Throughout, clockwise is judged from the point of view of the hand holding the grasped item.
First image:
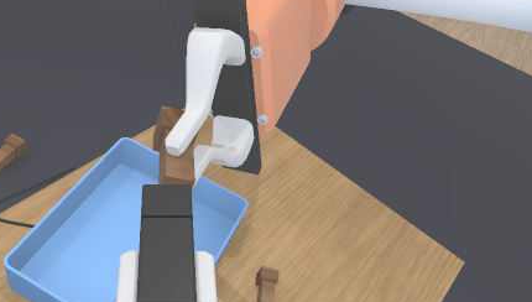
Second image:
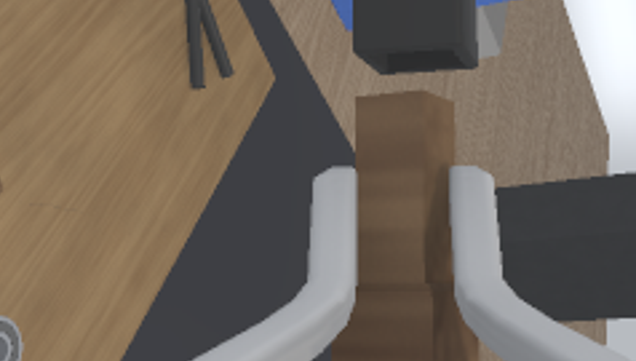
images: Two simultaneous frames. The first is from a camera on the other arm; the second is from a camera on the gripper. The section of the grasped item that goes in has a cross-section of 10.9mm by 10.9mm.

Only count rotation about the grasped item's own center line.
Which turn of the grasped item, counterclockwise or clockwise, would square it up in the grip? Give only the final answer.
clockwise
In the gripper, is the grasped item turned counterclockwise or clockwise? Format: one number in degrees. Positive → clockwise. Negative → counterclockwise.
-27.1
